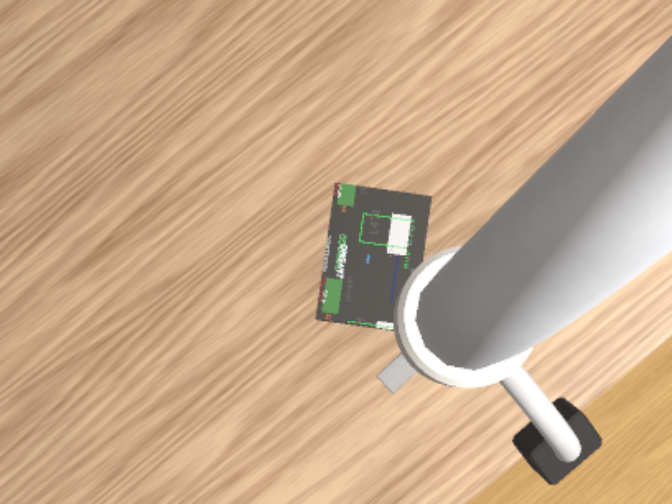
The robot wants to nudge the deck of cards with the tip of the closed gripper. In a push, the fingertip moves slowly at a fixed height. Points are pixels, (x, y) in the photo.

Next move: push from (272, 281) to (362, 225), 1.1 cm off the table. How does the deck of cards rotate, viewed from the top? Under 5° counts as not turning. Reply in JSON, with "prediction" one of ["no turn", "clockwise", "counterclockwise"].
{"prediction": "clockwise"}
